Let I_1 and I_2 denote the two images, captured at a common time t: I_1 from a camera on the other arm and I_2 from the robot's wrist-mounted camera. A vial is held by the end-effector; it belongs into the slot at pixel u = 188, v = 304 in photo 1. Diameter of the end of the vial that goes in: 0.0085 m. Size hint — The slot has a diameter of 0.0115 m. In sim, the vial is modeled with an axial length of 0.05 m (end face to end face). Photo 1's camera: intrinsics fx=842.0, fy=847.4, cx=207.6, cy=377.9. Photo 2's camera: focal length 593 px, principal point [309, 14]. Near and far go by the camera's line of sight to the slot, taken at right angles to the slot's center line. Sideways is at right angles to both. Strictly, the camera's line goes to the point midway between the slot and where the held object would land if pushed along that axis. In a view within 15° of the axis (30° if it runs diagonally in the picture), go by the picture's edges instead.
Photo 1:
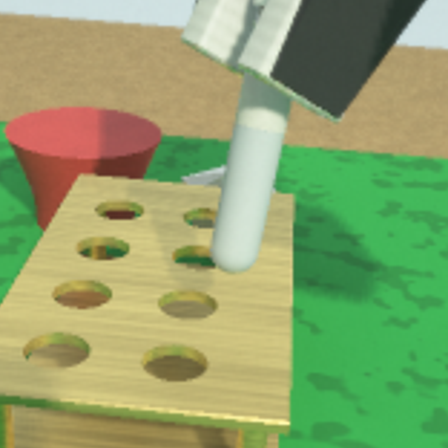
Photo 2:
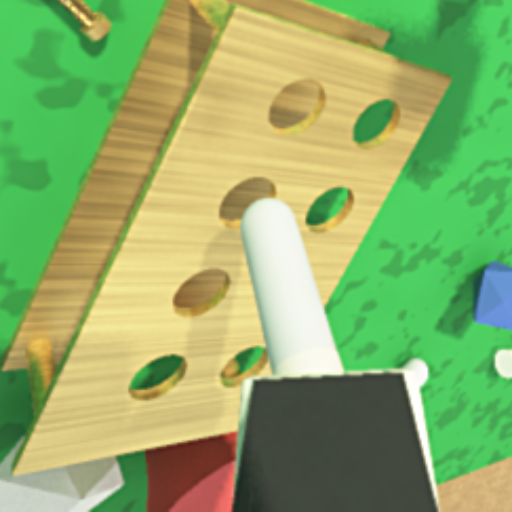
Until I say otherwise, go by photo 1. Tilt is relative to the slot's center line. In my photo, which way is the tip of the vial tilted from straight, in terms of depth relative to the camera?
Toward the camera
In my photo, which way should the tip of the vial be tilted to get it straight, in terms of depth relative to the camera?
Away from the camera
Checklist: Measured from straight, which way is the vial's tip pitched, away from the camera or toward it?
The tip is pitched 13.9° toward the camera.
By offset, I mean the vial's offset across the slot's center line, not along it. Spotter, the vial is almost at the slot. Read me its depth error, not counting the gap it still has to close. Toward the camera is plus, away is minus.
+8.8 mm
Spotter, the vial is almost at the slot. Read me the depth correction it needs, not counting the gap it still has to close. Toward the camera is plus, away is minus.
-8.8 mm
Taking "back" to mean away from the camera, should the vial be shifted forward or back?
back
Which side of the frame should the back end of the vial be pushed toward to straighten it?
Left
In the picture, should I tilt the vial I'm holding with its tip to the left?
No
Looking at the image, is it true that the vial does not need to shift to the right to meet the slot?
Yes
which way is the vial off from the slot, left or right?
right
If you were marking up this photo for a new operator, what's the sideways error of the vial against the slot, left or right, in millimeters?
Right, 7.2 mm
